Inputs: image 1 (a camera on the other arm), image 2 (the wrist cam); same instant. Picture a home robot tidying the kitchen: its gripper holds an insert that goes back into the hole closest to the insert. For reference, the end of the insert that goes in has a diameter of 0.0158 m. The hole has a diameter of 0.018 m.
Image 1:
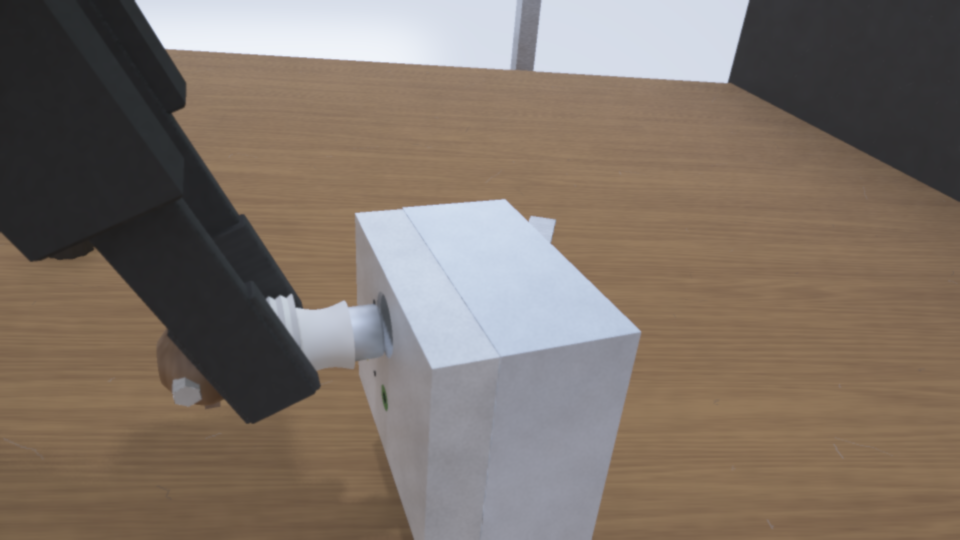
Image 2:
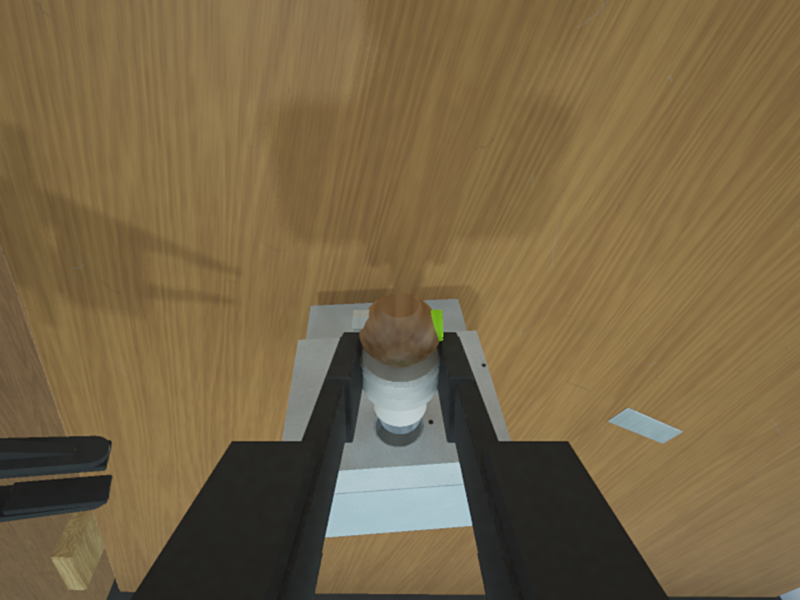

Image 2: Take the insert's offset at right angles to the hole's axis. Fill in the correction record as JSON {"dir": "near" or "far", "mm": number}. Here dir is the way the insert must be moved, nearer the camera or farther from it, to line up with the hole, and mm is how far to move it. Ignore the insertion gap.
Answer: {"dir": "near", "mm": 2.2}
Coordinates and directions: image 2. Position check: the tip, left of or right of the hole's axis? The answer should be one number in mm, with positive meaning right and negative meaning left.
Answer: 0.6
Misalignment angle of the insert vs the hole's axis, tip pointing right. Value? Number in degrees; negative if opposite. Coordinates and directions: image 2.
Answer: 0
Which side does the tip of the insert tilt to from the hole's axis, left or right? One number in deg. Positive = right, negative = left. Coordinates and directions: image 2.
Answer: 0
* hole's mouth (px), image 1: [384, 324]
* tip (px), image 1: [378, 330]
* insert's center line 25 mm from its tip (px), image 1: [290, 343]
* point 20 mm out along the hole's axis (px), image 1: [314, 335]
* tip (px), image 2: [400, 417]
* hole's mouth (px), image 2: [398, 424]
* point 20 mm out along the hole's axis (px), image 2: [398, 392]
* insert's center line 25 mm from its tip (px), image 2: [400, 375]
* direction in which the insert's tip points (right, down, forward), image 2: [0.00, 0.77, 0.64]
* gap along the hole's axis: 1.6 mm
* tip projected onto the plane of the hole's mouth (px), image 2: [400, 419]
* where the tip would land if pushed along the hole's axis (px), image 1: [383, 329]
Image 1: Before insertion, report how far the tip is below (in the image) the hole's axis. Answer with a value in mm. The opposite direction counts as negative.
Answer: 1.3
